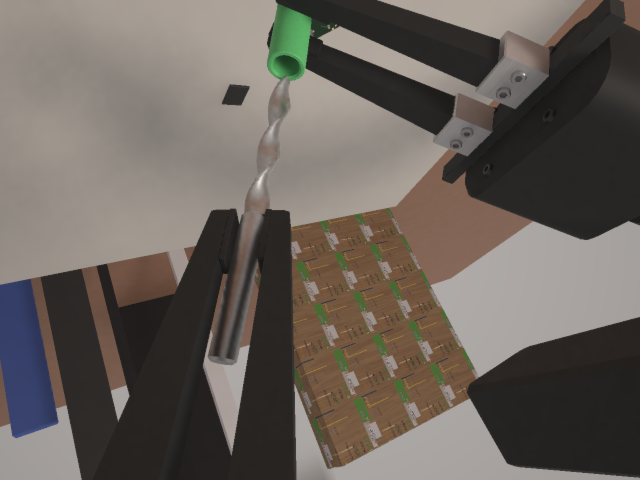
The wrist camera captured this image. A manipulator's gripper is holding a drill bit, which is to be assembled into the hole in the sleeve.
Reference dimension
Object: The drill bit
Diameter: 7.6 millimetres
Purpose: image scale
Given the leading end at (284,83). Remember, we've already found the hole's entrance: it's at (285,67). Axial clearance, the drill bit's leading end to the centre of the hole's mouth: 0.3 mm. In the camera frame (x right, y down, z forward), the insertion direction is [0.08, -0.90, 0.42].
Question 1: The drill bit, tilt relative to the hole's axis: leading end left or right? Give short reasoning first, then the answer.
Leading end at (284,83)
50 mm back along its center line: (256,209)
If it were straight, that would be at (265,210)
The difference has a component of 9.0 px left
At about 3.38 px/mm, that's 9.0 / 3.38 = 2.7 mm
Its back end leans asin(2.7 / 50) = 3° that way, so its leading end points right
Final answer: right
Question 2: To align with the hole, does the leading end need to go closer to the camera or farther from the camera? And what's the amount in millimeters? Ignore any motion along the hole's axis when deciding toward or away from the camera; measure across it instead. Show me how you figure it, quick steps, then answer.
Leading end at (284,83), hole at (285,67)
Gap along the axis ≈ 0.3 mm
Pushed straight in, it lands at (284,83)
Its miss has a component of 15.4 px farther from the camera
Scale that way ≈ 2.19 px/mm
Offset = 15.4 / 2.19 = 7.0 mm
Final answer: closer, 7.0 mm
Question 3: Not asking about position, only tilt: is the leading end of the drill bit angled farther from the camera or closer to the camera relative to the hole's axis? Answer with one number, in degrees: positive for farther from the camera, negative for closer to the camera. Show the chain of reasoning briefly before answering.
If it were straight, the drill bit would be seen about 47° from end-on
It's seen about 47° from end-on
Its back end leans 47 - 47 = 0°
Final answer: 0
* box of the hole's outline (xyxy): [272, 56, 299, 77]
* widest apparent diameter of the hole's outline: 27 px
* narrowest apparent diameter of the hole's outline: 20 px
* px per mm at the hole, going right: 3.1
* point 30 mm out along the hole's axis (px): (274,140)
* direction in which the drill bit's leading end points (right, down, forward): [0.14, -0.90, 0.42]
